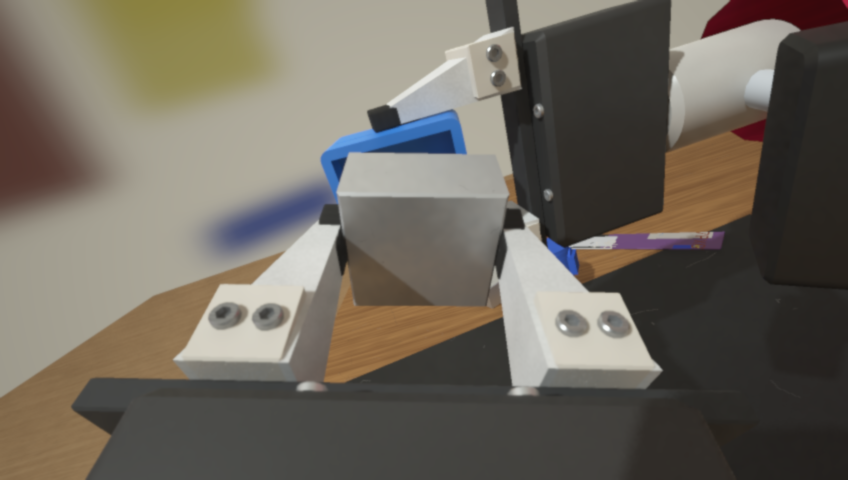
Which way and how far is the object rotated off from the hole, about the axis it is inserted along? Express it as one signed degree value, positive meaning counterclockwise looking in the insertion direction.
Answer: -16°
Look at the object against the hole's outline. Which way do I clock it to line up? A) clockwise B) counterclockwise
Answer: B
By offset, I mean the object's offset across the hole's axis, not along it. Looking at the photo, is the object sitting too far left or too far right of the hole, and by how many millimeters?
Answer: Too far right, 5.6 mm
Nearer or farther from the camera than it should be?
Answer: nearer
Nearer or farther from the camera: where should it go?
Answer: farther
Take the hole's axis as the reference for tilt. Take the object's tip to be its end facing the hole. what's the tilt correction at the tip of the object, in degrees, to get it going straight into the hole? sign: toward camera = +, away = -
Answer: -11°
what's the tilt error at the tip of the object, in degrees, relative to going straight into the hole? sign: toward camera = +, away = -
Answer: +11°
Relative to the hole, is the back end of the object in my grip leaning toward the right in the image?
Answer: Yes
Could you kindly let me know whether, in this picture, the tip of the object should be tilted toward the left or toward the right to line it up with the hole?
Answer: The tip should be tilted toward the right.
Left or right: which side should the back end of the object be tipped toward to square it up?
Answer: Left
